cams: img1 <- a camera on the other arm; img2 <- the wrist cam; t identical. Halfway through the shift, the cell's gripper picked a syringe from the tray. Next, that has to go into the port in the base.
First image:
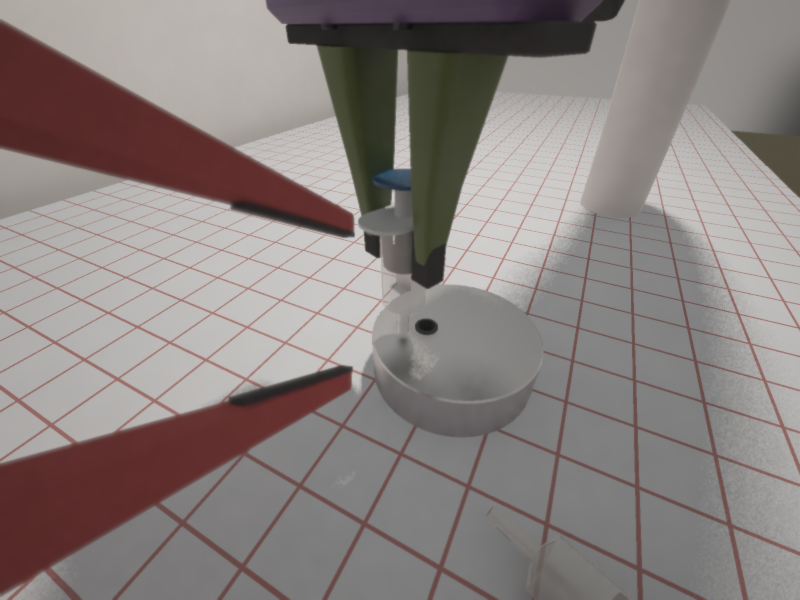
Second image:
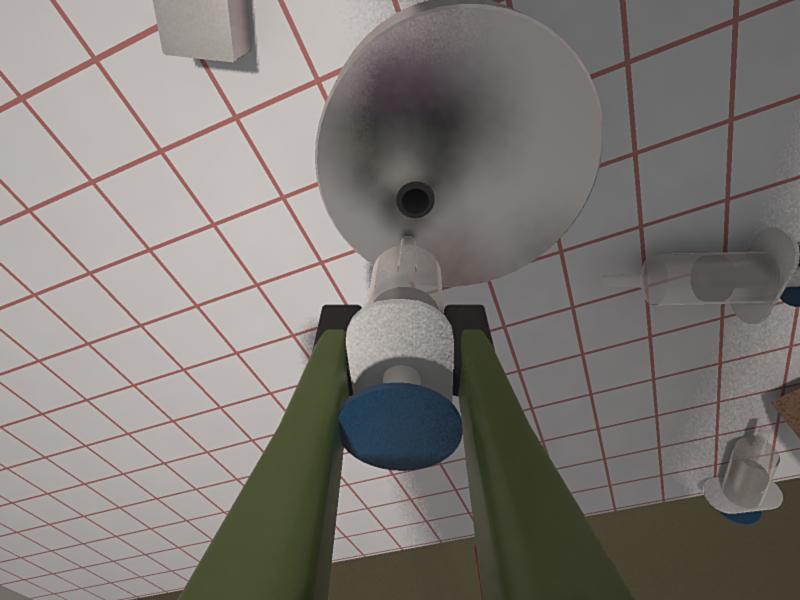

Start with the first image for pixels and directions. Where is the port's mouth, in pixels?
(426, 325)

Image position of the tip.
(403, 335)

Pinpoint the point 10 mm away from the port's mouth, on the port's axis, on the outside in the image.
(427, 311)

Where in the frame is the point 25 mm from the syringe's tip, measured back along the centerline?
(403, 295)

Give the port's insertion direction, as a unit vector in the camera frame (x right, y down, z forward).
[0.00, 0.79, 0.61]

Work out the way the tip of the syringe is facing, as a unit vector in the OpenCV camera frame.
[0.00, 0.82, 0.57]

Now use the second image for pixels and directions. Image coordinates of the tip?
(408, 241)

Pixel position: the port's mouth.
(415, 201)

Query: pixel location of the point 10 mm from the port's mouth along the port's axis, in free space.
(416, 215)

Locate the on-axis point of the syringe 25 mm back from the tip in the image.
(406, 281)

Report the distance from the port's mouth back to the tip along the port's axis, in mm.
0

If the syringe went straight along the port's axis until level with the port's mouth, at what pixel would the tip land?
(408, 241)

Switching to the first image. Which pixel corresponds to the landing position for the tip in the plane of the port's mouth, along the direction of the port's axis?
(403, 336)

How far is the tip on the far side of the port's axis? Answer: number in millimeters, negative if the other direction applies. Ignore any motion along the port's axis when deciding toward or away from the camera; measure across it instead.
-9

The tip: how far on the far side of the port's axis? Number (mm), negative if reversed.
-9

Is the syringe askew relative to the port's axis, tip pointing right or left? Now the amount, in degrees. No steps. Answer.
0°

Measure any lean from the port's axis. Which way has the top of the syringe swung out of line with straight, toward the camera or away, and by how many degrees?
Away from the camera, 3°

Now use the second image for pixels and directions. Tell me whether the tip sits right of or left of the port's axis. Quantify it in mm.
3 mm left

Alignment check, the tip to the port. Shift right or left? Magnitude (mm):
3 mm right
